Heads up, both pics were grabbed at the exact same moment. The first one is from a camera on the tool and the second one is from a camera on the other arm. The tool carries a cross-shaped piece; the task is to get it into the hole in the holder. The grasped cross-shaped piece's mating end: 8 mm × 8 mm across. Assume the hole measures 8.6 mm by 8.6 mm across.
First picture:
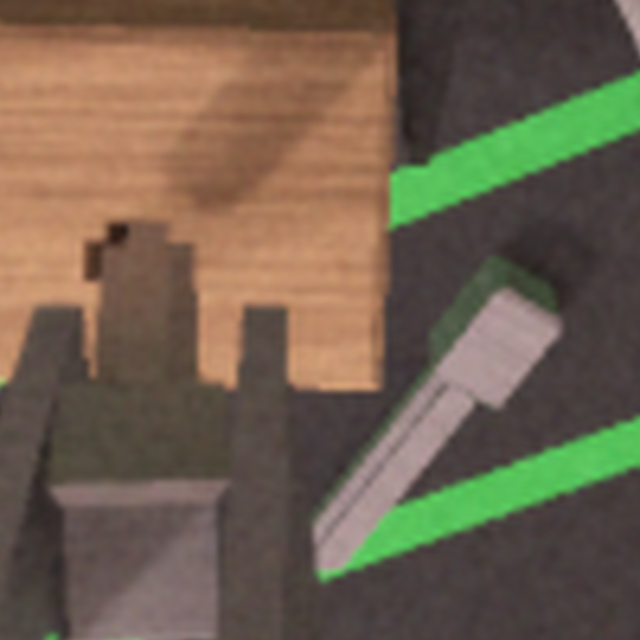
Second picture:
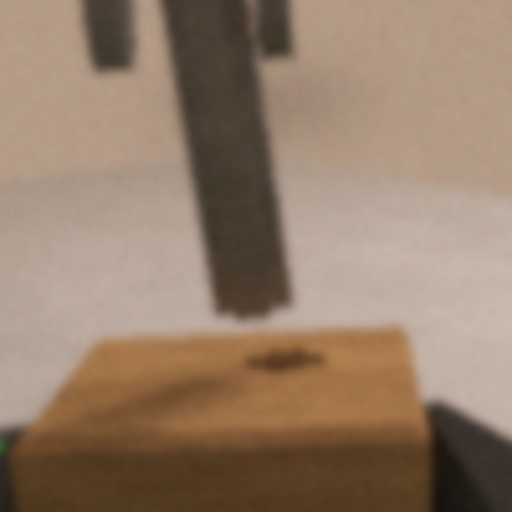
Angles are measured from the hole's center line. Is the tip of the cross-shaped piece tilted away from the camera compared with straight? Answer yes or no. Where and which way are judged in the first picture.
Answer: yes
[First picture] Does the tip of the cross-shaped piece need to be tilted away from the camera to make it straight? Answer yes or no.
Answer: no
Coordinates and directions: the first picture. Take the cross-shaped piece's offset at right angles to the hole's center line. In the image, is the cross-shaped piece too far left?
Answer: No
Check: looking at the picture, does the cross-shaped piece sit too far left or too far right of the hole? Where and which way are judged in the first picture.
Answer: Too far right
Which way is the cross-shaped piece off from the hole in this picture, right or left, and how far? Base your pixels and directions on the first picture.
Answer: Right, 1.8 mm
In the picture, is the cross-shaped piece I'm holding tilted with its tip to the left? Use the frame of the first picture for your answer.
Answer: Yes
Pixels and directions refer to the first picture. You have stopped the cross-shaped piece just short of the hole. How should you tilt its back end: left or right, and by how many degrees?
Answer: Left, 3°
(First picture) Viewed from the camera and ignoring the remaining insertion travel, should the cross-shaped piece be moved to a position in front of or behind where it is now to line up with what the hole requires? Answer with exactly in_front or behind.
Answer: behind
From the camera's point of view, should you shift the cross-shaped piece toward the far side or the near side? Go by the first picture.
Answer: The far side
